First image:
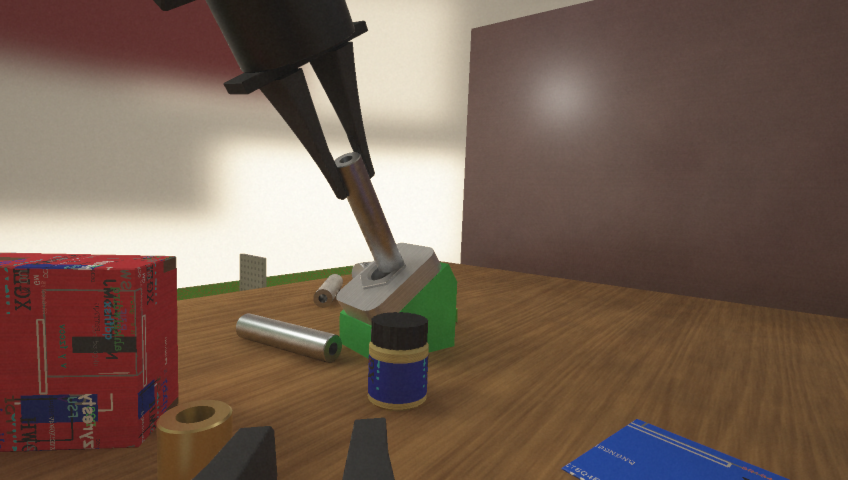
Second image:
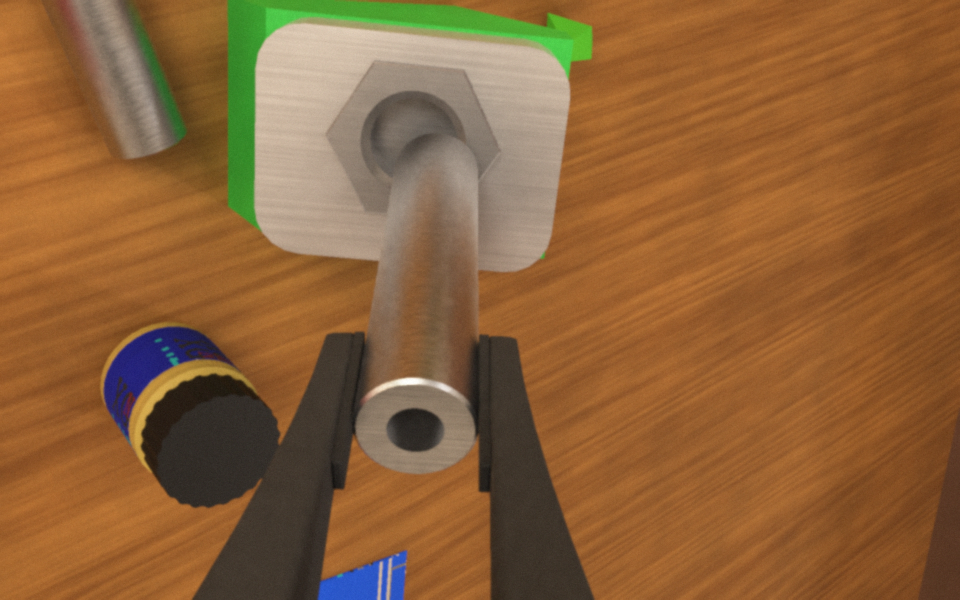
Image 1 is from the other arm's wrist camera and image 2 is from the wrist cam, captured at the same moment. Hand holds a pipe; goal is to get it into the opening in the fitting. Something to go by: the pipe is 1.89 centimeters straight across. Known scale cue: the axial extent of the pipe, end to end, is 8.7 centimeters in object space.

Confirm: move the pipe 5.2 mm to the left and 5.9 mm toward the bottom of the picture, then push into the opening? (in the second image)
No. That move goes the wrong way. Tilt the pipe's tail end 11° toward the top of the picture, pivoting on its tip. Shift the pipe 5.2 mm to the left and 5.9 mm toward the top of the picture. Then guide it straight in.
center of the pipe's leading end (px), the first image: (390, 263)
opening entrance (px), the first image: (381, 269)
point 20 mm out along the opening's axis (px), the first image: (369, 248)
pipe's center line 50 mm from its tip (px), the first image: (366, 208)
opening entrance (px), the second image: (413, 144)
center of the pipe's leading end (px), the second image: (436, 171)
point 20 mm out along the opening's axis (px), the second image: (408, 165)
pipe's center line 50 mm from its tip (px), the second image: (426, 292)
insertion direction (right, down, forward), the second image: [-0.02, -0.38, 0.92]
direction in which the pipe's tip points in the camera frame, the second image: [-0.01, -0.56, 0.83]
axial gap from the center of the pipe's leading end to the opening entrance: 2.0 mm
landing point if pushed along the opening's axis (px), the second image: (436, 169)
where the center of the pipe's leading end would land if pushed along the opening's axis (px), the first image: (391, 265)
